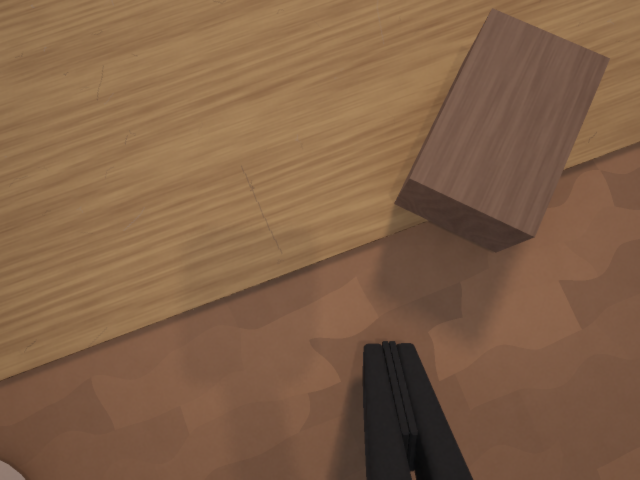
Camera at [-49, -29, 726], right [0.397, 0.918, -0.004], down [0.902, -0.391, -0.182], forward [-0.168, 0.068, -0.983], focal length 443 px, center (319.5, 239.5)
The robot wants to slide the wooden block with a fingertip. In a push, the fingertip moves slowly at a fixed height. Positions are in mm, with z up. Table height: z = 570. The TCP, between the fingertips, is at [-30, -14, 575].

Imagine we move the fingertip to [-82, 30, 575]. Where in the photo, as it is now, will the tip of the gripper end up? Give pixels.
[437, 168]

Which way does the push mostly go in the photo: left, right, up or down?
up

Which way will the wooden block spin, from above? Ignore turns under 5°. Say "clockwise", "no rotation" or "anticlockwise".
clockwise

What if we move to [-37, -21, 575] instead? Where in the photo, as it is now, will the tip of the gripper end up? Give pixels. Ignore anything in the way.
[359, 345]

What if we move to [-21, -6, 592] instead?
[433, 381]
